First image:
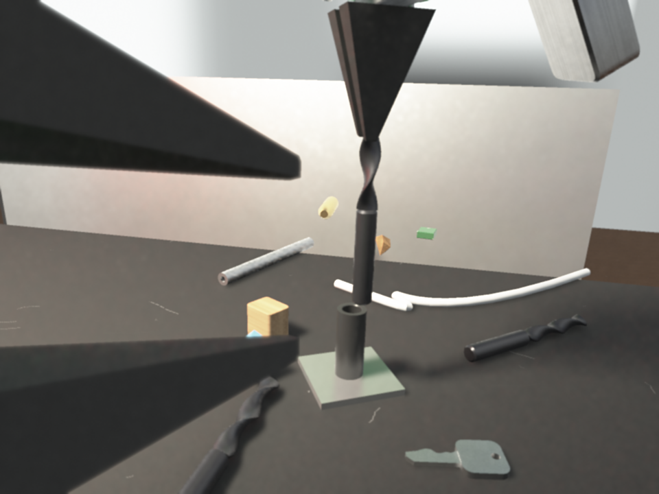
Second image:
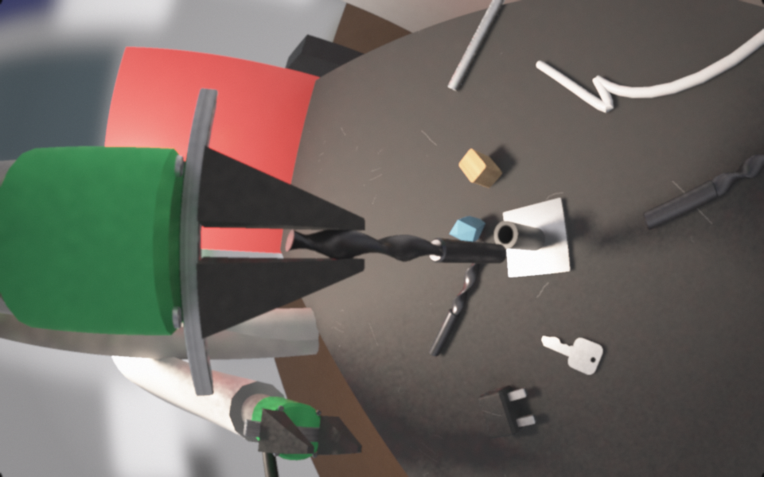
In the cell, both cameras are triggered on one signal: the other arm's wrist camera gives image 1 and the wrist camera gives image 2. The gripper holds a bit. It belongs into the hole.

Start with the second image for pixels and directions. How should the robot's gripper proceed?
Shift the bit 11.0 mm toward the top of the picture and 3.2 mm away from the viewer. Then guide it straight in.
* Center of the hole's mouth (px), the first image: (352, 308)
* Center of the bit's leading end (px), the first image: (361, 302)
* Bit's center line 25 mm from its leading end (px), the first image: (364, 256)
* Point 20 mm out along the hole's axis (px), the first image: (353, 274)
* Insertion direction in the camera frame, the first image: [-0.03, 0.95, 0.30]
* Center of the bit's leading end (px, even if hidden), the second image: (499, 253)
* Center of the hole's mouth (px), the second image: (505, 234)
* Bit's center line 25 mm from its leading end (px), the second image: (471, 252)
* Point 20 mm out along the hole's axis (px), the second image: (485, 231)
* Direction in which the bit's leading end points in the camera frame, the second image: [0.84, 0.07, 0.54]
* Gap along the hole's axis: 9.0 mm
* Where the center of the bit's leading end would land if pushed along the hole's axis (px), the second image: (508, 254)
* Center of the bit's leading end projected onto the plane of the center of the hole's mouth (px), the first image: (360, 317)
